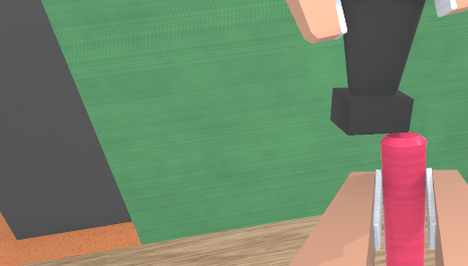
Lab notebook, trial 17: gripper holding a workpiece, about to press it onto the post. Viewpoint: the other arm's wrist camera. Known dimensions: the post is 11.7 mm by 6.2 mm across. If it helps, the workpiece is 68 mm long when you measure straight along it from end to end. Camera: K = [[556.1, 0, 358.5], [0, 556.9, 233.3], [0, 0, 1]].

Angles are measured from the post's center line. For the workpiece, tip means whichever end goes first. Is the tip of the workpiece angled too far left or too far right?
Too far left

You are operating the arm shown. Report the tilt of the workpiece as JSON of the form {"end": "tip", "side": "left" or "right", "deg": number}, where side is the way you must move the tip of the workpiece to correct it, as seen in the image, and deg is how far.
{"end": "tip", "side": "right", "deg": 9}

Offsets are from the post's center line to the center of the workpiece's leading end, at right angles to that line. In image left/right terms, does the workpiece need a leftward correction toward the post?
No

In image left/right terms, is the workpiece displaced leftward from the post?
Yes

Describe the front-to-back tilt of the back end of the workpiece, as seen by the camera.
Leaning away from the camera

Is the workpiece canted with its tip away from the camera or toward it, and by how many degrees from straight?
Tip toward the camera, 12°
